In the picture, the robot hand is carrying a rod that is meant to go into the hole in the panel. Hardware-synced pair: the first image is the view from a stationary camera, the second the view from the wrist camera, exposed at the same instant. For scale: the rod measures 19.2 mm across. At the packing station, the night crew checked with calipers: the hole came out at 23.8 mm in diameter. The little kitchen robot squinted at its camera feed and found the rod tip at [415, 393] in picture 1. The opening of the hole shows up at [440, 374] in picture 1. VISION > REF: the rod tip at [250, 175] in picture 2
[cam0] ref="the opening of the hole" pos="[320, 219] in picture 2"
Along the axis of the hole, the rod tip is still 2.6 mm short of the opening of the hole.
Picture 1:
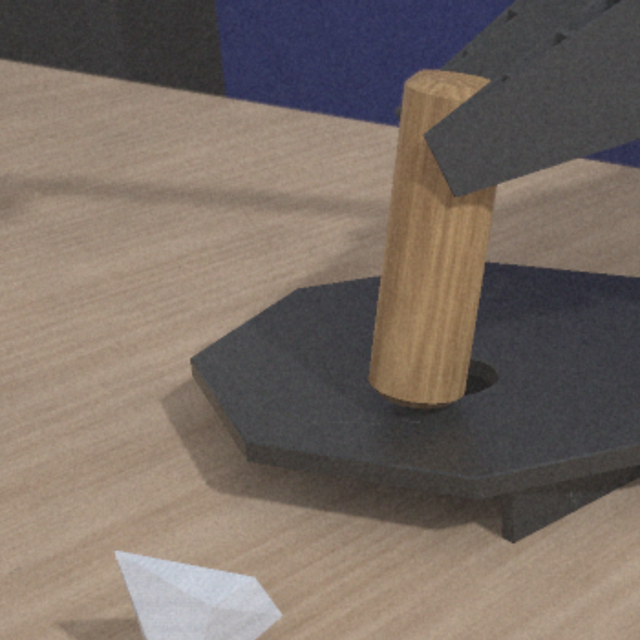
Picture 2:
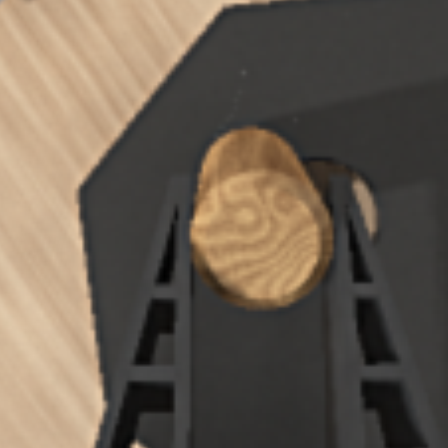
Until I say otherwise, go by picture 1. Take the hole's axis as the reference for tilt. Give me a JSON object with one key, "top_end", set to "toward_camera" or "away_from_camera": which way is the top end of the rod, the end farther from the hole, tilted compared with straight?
{"top_end": "away_from_camera"}

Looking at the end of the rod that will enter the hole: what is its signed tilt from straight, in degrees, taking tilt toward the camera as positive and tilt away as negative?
2°

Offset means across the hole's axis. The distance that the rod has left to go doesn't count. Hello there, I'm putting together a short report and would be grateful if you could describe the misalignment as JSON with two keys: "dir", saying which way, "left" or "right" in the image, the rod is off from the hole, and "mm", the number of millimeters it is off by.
{"dir": "left", "mm": 5.3}

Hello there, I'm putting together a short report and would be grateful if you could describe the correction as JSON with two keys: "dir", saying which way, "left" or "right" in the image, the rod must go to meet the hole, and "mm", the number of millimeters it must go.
{"dir": "right", "mm": 5.3}

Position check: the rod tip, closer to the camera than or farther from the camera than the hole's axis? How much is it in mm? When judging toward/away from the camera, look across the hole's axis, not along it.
Closer, 15.8 mm

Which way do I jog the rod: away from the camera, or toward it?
away

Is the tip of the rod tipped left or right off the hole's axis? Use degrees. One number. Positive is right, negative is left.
-10

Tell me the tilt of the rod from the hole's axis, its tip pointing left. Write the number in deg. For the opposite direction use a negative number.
10
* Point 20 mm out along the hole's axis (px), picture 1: [436, 282]
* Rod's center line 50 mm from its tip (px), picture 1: [451, 139]
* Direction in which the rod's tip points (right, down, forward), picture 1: [-0.15, 0.88, 0.45]
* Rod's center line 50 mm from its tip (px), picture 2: [259, 227]
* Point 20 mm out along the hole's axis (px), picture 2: [333, 221]
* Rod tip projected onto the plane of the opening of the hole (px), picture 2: [250, 175]
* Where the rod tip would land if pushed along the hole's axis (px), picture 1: [416, 406]

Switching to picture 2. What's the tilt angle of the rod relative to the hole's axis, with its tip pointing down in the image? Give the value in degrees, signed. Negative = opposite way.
-10

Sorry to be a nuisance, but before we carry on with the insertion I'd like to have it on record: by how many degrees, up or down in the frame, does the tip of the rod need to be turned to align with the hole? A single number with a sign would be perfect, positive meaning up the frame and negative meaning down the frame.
-10°
